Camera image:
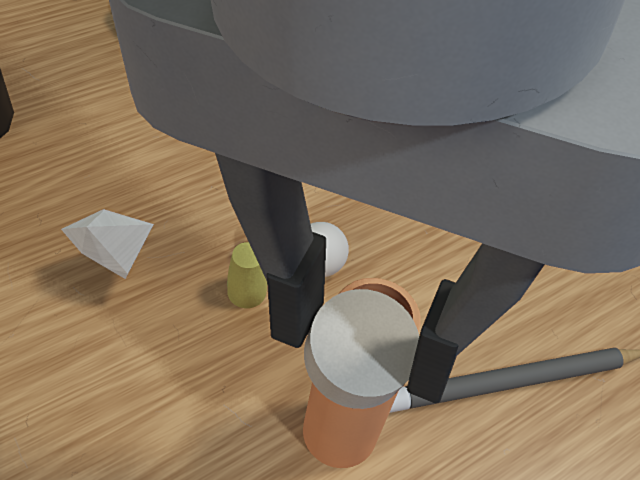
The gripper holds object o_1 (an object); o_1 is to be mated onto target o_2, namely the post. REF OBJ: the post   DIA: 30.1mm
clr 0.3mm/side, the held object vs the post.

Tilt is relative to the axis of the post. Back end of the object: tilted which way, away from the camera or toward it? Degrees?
Toward the camera, 8°

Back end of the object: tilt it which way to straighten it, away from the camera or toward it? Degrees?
Away from the camera, 8°

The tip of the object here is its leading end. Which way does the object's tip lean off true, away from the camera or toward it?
Away

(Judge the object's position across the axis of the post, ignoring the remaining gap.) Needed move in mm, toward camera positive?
-19.5 mm

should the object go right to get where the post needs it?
yes

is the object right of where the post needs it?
no

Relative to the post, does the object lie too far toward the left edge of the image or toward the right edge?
It lies too far toward the left edge.

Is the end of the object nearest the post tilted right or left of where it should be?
left
